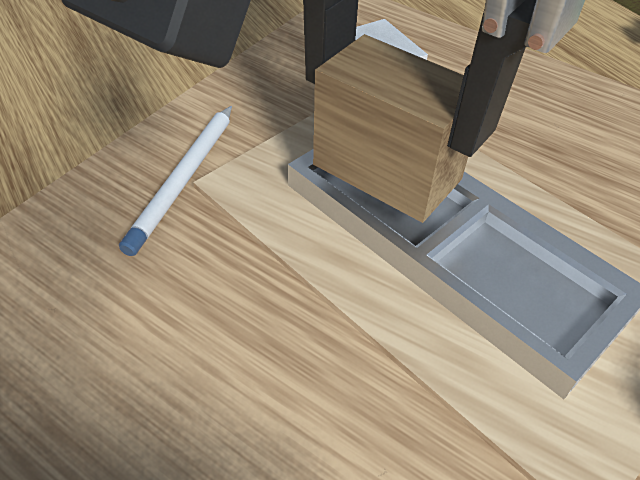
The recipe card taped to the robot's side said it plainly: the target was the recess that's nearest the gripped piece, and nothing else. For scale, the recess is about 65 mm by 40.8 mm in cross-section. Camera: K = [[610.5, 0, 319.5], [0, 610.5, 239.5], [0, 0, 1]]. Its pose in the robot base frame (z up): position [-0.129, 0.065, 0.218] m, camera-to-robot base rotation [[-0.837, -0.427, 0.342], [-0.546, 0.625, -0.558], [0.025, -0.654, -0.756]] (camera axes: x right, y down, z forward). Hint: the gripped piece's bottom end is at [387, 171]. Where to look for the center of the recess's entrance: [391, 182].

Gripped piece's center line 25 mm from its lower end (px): [393, 128]
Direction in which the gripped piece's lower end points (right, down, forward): [-0.02, 0.65, 0.76]
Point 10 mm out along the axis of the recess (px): [394, 166]
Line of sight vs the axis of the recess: 46.8 deg
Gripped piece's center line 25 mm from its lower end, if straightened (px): [393, 128]
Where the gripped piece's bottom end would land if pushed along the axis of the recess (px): [384, 186]

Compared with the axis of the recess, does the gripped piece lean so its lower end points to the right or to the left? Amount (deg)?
0.0 deg

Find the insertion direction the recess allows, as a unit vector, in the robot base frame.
[0.00, 0.00, -1.00]

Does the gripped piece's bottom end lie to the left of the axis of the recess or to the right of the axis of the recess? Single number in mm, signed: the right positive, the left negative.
-2.9

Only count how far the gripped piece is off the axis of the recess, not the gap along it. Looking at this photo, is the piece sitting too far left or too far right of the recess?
It's sitting too far left.

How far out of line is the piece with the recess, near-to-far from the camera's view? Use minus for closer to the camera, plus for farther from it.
-3.3 mm

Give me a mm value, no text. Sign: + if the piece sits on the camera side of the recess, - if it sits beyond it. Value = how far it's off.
3.3

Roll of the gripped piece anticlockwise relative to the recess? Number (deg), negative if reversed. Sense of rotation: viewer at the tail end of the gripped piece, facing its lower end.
9.1

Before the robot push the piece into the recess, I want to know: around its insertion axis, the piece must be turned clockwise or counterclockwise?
Clockwise

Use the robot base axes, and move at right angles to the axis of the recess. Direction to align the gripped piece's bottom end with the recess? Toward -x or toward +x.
-x

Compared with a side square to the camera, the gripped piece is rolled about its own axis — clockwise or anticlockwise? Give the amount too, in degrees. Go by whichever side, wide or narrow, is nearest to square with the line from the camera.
27.6 deg clockwise

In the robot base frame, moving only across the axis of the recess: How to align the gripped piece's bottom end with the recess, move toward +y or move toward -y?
-y

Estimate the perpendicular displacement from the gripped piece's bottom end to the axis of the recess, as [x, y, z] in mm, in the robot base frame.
[-1.4, -4.2, 0.0]
